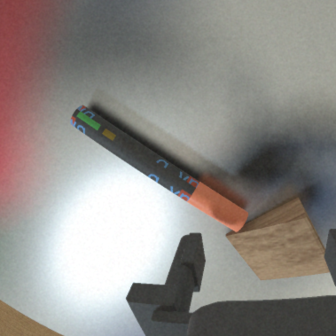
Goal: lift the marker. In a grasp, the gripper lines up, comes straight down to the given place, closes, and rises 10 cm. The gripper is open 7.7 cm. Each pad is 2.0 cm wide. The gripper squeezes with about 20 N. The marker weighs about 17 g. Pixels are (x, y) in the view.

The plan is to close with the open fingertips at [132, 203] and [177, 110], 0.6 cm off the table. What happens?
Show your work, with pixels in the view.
Way in: clear.
The fingers overlap it by 1.0 cm from their tips.
Width at the pads: 1.6 cm
Once gripped, the pads press on it head-on.
Weight: about 17 g
Center of mass: [156, 167], 0.5 cm horizontally from the middle of where it's gripped
The pads can hold that.
Answer: It's held firmly, and lifts cleanly.
